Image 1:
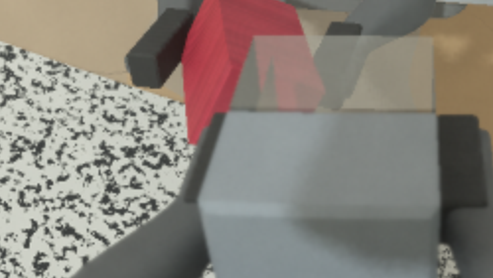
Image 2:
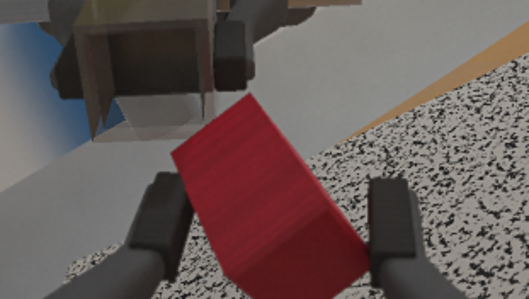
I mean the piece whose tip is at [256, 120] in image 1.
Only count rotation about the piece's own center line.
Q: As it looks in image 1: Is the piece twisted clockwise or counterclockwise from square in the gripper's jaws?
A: Clockwise
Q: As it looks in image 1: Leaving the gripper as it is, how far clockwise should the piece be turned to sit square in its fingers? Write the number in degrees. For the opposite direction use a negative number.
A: -30
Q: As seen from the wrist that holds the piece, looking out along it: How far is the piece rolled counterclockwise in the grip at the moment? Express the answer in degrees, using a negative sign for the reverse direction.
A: +30
